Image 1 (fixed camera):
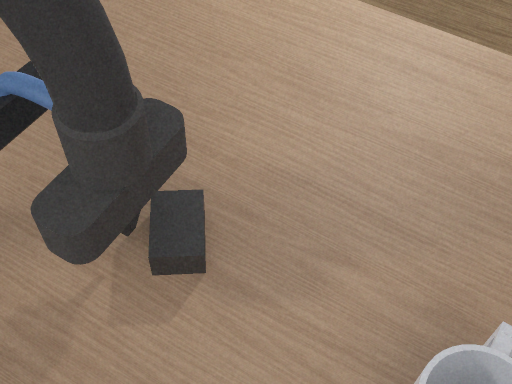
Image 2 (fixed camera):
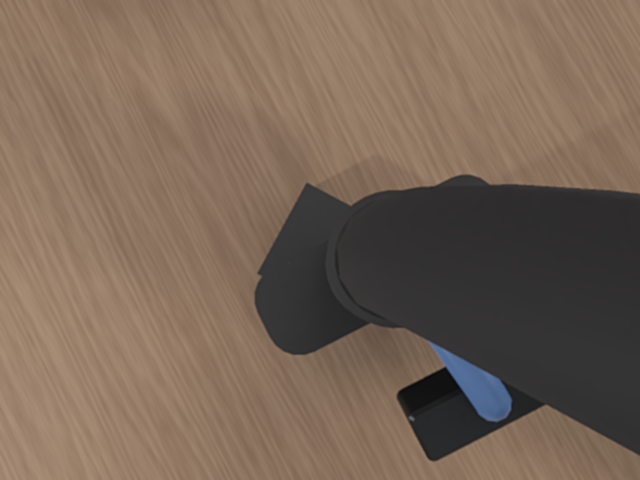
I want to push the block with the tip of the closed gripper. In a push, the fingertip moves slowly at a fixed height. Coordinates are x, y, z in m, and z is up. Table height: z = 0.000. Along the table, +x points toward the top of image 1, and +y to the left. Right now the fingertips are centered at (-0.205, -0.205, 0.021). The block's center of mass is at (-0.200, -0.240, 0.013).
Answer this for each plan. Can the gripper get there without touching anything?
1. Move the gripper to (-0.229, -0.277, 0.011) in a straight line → No.
